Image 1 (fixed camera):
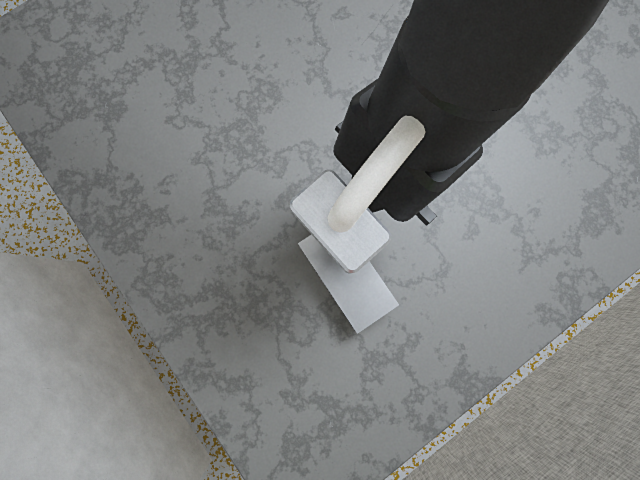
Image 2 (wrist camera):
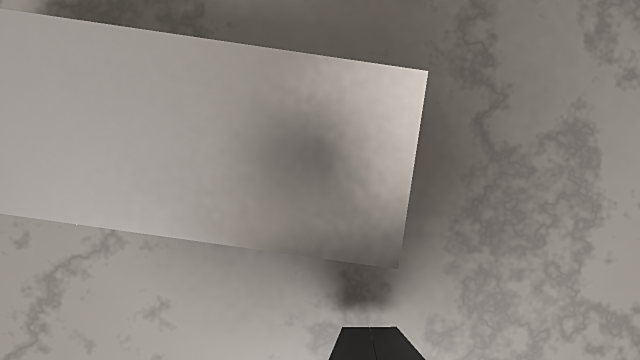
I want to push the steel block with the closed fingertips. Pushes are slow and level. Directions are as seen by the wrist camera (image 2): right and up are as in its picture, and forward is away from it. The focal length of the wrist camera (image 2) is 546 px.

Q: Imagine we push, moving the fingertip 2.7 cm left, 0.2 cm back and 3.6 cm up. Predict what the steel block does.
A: It slides, and turns counterclockwise by about 10° (seen from above).

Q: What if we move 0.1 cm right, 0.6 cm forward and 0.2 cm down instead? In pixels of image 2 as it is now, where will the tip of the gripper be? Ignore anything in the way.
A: (368, 337)

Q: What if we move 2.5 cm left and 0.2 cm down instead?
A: (270, 341)

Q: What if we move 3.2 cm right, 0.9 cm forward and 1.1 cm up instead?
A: (483, 287)

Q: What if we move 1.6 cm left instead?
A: (309, 335)
